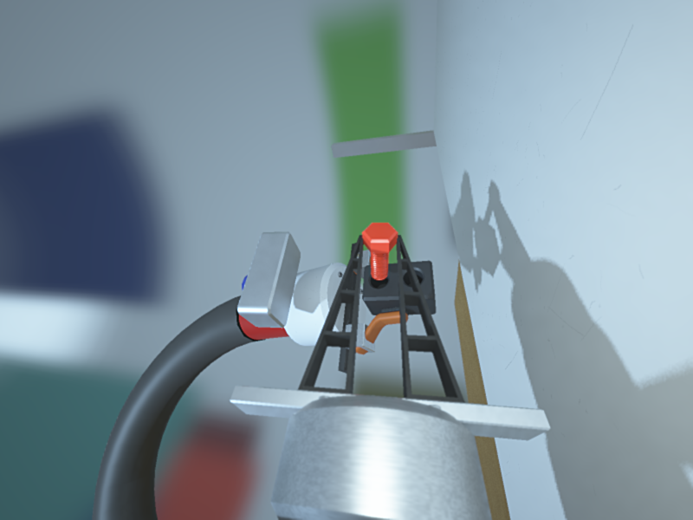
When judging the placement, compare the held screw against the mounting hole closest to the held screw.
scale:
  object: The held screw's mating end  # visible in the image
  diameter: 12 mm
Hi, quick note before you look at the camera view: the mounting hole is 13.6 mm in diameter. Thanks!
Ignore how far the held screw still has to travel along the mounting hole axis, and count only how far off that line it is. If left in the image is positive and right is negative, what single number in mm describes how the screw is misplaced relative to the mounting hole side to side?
-1.7 mm
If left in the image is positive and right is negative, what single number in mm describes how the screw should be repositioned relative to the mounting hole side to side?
+1.7 mm
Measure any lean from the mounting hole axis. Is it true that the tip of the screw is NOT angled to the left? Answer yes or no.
no
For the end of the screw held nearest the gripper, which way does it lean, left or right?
right
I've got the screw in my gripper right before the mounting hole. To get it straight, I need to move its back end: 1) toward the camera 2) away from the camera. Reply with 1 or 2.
1
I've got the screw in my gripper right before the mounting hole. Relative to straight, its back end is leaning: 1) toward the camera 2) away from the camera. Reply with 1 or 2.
2
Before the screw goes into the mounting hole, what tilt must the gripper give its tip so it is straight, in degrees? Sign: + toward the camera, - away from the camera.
-7°
